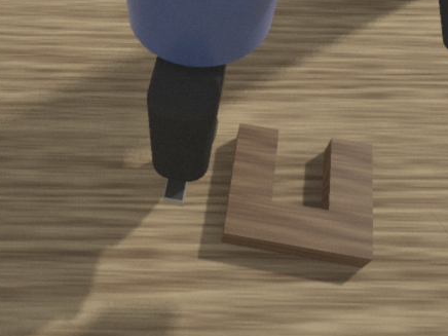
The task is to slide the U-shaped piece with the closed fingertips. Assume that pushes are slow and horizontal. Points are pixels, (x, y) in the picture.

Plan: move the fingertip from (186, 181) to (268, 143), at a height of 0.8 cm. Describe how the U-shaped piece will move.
It slides, and turns clockwise by about 30° (seen from above).

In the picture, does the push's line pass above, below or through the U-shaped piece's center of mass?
Above it

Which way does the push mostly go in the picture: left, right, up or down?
right
